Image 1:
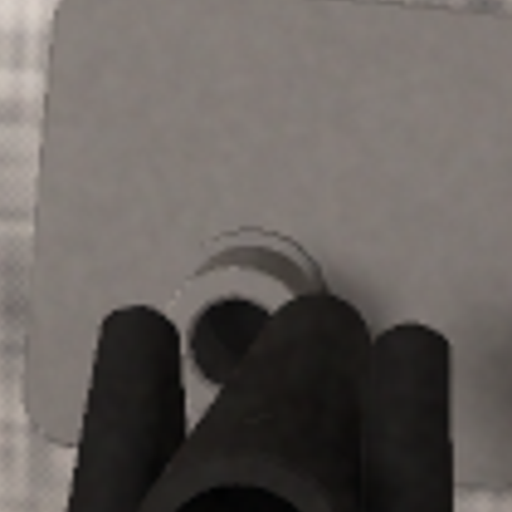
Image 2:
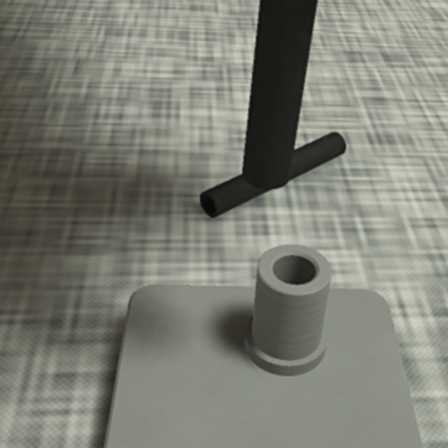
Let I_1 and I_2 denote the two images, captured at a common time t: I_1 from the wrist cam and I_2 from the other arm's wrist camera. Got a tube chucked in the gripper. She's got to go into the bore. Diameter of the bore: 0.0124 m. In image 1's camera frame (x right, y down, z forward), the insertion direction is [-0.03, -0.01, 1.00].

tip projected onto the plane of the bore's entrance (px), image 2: [256, 286]
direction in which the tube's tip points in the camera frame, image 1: [0.00, 0.03, 1.00]
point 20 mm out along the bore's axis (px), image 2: [301, 211]
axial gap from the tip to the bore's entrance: 36.9 mm
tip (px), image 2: [265, 174]
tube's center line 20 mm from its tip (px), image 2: [275, 103]
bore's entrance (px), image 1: [236, 345]

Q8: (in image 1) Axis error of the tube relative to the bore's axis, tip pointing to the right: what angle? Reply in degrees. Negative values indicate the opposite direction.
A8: 2

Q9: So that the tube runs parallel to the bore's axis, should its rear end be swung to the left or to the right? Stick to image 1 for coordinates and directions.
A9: right
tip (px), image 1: [317, 347]
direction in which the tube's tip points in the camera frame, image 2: [-0.12, 0.77, 0.62]
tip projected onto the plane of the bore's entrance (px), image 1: [322, 296]
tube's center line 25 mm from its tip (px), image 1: [302, 387]
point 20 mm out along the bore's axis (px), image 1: [223, 376]

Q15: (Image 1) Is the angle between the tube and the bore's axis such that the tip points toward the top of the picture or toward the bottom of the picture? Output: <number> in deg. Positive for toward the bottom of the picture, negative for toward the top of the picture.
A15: 2

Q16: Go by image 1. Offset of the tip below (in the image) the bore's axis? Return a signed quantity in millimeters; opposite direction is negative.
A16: -6.6
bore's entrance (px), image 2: [294, 267]
